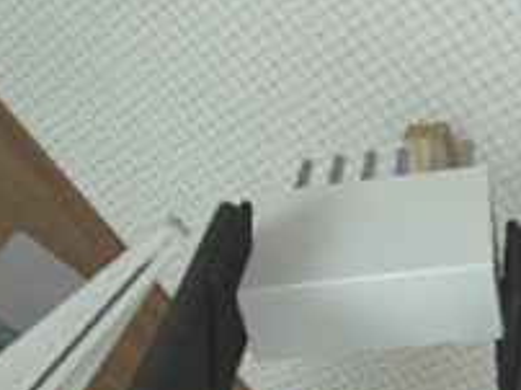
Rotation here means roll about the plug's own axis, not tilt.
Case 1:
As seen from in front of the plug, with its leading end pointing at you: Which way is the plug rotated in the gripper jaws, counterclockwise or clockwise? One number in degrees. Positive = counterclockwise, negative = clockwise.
-12
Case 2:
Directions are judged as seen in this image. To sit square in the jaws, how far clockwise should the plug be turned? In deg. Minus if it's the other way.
+12
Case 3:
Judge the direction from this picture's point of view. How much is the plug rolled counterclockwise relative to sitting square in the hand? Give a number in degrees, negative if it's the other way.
+12
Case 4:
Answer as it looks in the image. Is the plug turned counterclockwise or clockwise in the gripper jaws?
counterclockwise
